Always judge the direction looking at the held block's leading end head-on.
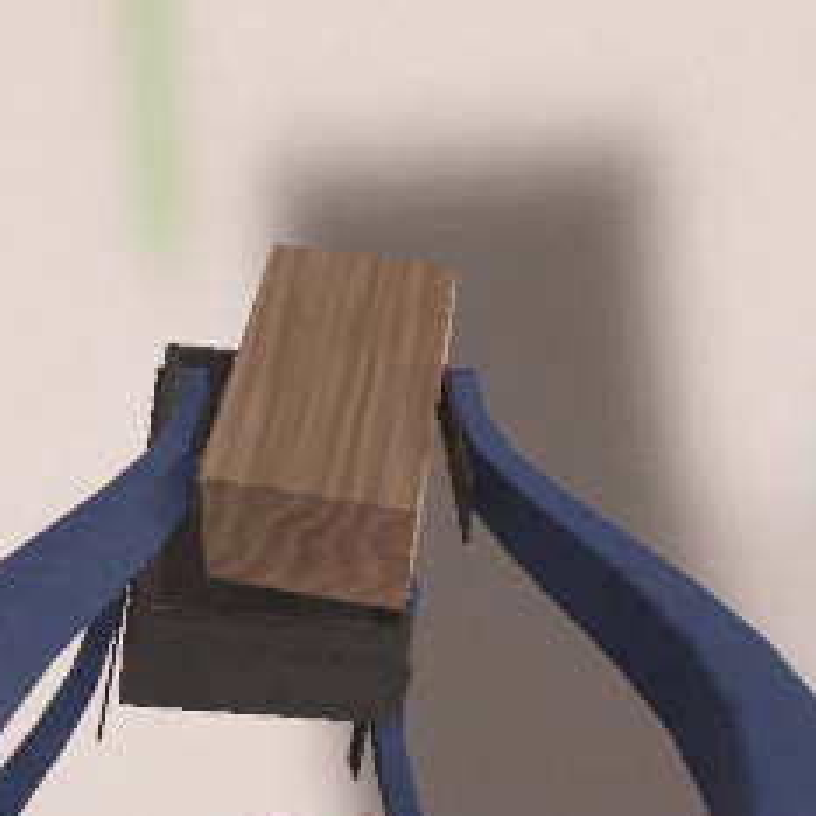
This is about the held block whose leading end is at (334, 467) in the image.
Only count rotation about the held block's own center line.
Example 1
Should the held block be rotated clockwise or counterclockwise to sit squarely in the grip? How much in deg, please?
Clockwise, 11 degrees

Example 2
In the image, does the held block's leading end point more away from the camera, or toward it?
Away
